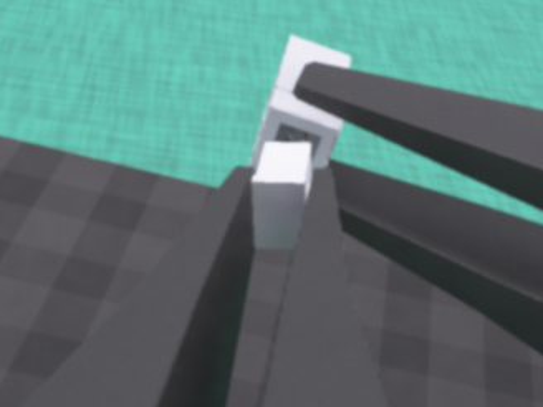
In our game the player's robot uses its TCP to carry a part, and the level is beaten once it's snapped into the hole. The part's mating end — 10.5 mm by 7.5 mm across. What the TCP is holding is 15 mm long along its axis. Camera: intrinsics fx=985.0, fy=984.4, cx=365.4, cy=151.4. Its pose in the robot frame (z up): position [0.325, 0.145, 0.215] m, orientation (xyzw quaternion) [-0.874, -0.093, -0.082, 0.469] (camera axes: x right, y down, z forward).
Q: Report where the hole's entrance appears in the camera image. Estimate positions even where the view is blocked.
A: [291, 155]
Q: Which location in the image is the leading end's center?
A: [288, 170]
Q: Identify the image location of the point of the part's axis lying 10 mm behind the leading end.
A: [282, 199]
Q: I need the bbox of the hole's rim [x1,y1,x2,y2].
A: [262, 122, 322, 187]
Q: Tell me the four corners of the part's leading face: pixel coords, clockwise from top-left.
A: [265, 141], [310, 142], [311, 197], [267, 196]
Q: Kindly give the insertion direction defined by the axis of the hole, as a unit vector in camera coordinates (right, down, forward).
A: [0.03, -0.44, 0.90]
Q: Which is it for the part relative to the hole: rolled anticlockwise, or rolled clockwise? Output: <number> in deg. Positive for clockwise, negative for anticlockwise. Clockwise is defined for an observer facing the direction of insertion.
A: -19
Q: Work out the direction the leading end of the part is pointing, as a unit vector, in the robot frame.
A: [-0.03, 0.99, -0.12]
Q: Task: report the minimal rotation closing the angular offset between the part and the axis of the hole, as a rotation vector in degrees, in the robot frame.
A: [0, 0, 0]
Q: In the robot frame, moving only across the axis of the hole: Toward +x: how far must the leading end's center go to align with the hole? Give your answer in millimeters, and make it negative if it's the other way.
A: 0
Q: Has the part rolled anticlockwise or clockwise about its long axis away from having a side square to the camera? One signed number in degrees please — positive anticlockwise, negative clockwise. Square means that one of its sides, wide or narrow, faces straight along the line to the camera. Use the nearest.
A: 12
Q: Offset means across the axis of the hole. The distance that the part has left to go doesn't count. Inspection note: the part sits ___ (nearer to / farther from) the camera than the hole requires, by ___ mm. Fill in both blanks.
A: Nearer to, 1 mm
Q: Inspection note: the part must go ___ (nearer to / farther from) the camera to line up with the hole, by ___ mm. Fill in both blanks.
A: Farther from, 1 mm
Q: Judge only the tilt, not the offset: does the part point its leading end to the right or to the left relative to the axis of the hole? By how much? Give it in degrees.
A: 0°
